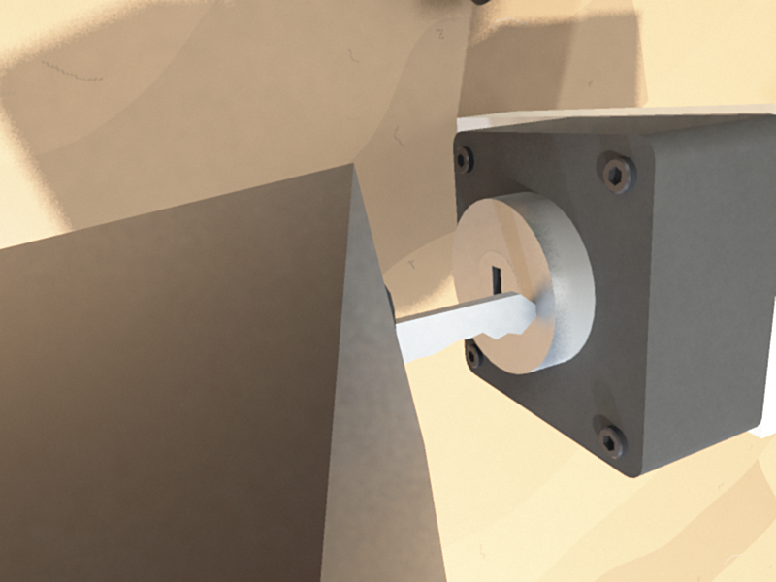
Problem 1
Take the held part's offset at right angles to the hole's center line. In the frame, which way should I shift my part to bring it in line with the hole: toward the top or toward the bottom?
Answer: top
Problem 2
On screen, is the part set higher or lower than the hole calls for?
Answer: lower
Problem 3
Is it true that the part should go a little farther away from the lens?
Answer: Yes
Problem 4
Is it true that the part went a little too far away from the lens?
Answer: No
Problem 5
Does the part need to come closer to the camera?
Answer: No.
